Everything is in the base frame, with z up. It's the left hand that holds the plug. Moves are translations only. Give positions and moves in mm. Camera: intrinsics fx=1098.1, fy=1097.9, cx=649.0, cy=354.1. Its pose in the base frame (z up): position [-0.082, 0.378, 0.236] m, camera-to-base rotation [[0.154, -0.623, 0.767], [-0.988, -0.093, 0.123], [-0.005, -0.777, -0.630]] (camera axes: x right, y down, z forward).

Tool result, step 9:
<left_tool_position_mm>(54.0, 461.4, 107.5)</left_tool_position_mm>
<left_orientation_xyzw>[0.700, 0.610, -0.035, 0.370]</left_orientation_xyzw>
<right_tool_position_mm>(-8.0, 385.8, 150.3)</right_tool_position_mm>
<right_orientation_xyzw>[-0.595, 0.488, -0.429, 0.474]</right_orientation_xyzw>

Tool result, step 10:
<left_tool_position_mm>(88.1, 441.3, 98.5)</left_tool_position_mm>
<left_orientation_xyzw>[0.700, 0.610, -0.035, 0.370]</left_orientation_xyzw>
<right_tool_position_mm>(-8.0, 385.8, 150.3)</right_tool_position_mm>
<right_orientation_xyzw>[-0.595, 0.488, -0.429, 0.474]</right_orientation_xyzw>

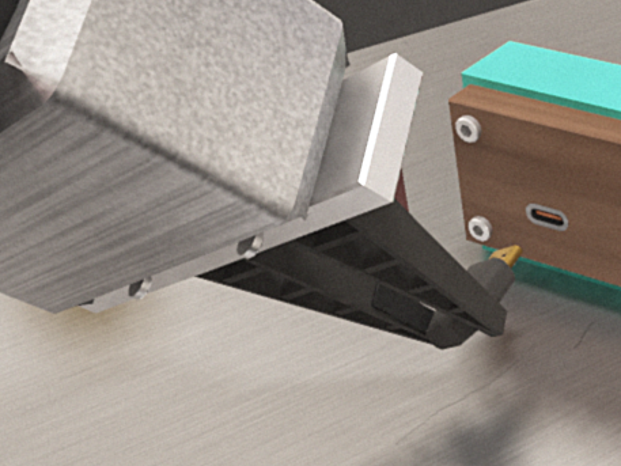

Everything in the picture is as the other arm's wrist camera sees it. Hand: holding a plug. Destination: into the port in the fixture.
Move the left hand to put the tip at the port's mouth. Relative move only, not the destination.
(16.7, -4.6, -1.1)
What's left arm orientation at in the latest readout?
[0.700, 0.610, -0.035, 0.370]
